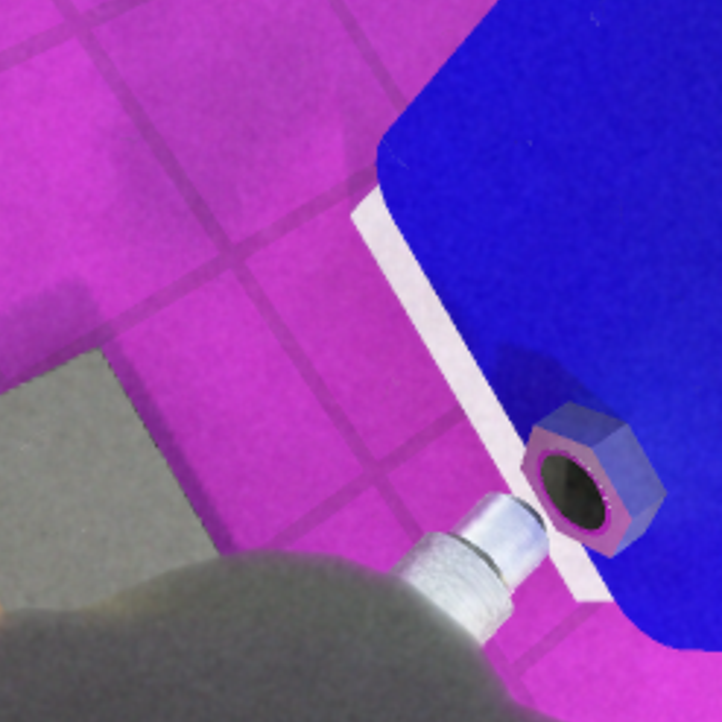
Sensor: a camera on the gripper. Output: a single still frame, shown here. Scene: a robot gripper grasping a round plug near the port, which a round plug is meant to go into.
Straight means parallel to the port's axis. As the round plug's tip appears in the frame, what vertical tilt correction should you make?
Tip tilted down
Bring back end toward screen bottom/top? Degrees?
Toward screen top, 9°
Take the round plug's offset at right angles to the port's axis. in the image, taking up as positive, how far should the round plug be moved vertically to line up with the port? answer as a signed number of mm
-1.4 mm
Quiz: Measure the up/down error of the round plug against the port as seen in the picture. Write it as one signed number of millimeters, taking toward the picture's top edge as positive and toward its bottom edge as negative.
+1.4 mm
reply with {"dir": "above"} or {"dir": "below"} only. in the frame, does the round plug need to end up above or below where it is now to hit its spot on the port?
{"dir": "below"}
